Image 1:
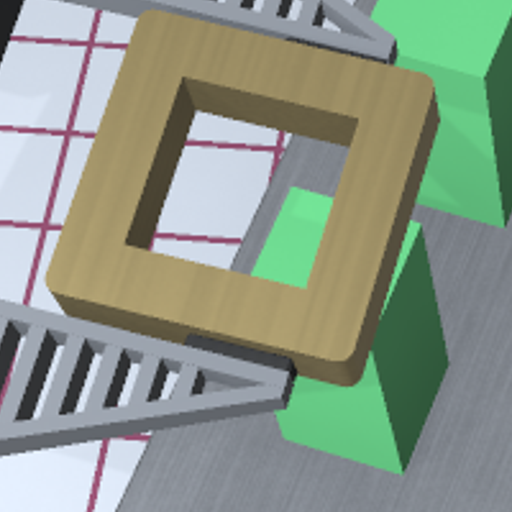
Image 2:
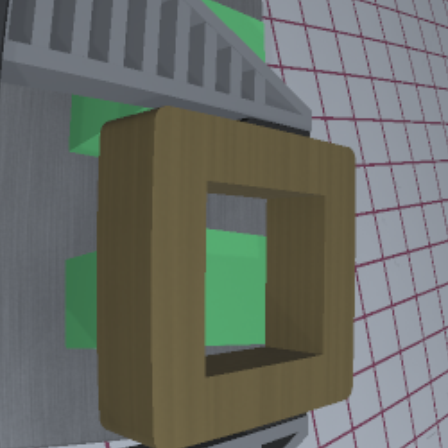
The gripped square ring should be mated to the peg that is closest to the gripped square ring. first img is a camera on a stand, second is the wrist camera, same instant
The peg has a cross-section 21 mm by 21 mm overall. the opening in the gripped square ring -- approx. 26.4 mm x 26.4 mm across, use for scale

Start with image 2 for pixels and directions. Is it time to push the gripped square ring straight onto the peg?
Not yet. Swing the gripped square ring's back end 8.4° up in the image and 3.1° closer to the camera, pivoting on its leading end. Twist it 4.4° clockwise, as seen from its back end. Shift the gripped square ring 2.8 mm down in the image and 10.9 mm farther from the camera. Then guide it straight on.
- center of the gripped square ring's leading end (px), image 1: (255, 212)
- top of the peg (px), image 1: (330, 263)
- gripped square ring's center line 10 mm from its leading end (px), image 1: (245, 188)
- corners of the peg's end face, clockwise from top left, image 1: (291, 186), (421, 223), (369, 344), (236, 304)
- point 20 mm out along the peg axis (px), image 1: (312, 197)
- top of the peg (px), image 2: (232, 287)
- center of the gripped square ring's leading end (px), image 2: (211, 274)
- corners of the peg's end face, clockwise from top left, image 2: (185, 225), (271, 237), (275, 343), (188, 346)
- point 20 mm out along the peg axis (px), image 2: (313, 276)
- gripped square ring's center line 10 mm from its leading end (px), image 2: (256, 276)
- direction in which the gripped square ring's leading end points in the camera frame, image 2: [-0.77, -0.01, 0.64]
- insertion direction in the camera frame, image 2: [-0.72, 0.13, 0.69]
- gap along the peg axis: 7.7 mm
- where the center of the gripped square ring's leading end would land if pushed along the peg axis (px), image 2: (183, 279)
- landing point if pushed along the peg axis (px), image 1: (263, 237)

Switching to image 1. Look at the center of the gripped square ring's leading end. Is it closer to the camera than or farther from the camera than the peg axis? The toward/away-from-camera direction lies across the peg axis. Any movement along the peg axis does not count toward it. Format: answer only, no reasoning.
farther

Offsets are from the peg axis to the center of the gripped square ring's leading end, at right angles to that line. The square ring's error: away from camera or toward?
Away from the camera.
